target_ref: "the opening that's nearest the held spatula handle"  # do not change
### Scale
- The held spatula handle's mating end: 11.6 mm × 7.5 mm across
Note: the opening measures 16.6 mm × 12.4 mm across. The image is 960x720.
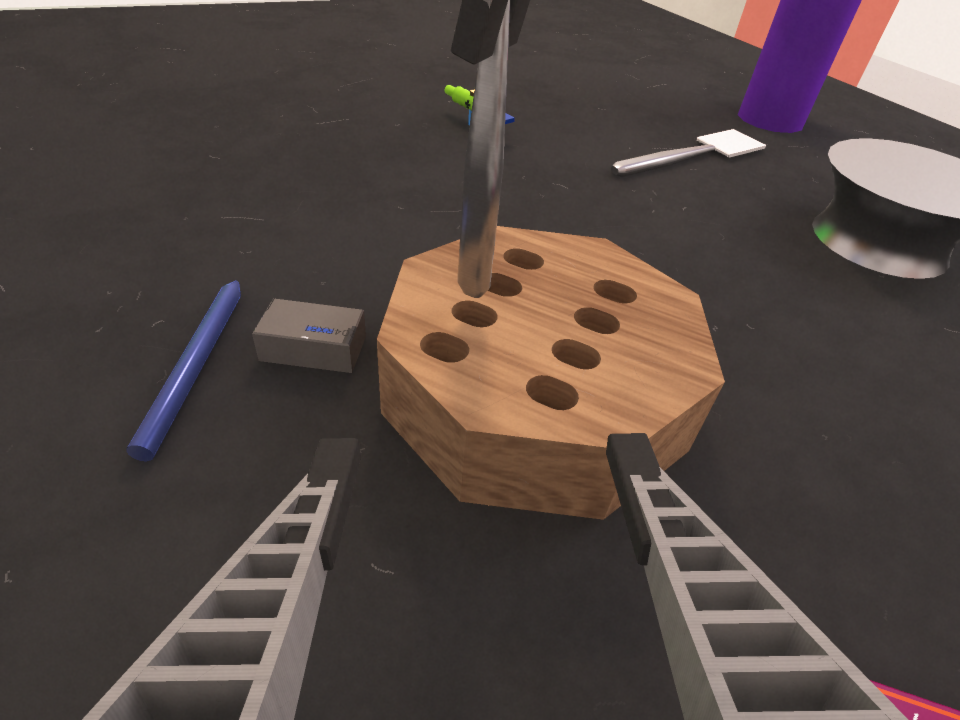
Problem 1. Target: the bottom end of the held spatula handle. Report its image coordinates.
(472, 292)
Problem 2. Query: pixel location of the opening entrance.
(474, 313)
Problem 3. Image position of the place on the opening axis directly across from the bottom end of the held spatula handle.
(476, 295)
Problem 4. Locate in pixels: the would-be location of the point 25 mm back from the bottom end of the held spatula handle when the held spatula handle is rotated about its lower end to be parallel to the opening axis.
(478, 228)
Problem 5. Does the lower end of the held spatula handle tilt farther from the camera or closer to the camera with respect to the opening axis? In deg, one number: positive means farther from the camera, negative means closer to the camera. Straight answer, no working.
0.0
